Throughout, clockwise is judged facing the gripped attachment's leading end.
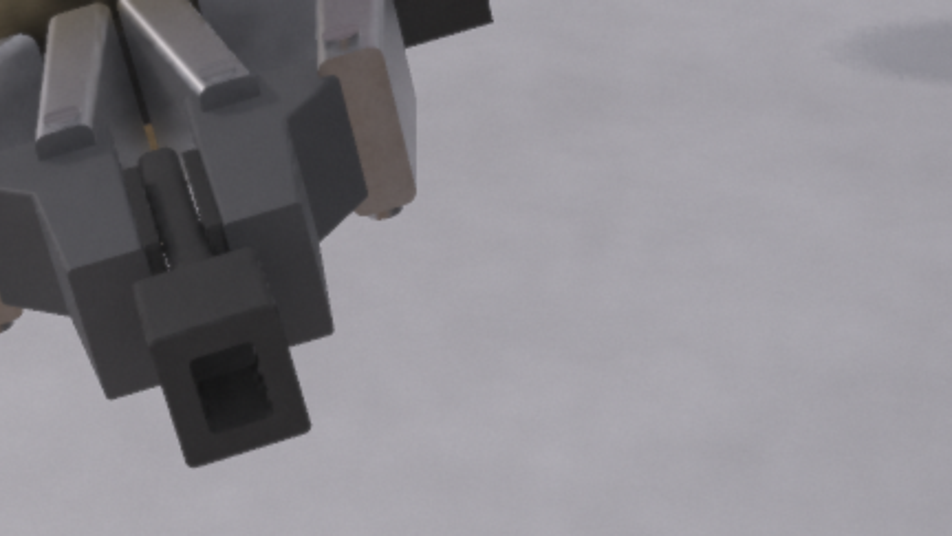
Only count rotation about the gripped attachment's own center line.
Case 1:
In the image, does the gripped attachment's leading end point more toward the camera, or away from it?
toward
